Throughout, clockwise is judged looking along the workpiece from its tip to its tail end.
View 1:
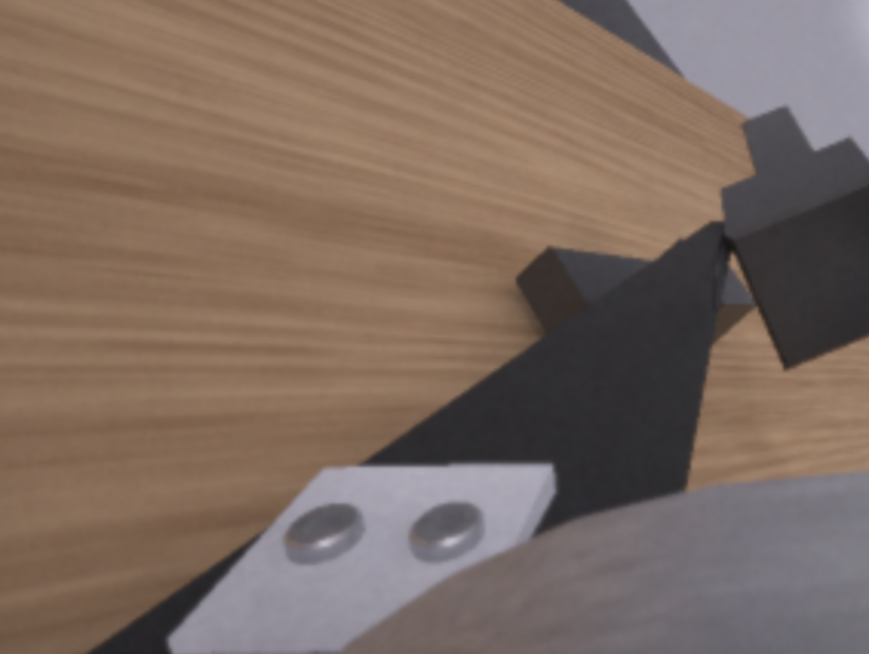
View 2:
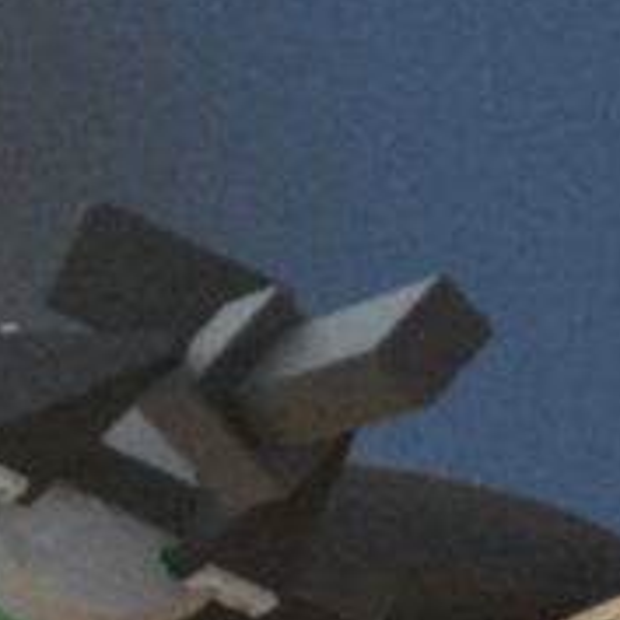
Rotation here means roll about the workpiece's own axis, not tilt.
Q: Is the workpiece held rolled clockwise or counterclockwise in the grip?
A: Clockwise

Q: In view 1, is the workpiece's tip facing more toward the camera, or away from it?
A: Away

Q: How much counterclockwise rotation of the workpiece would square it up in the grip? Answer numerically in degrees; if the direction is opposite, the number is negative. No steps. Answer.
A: 20
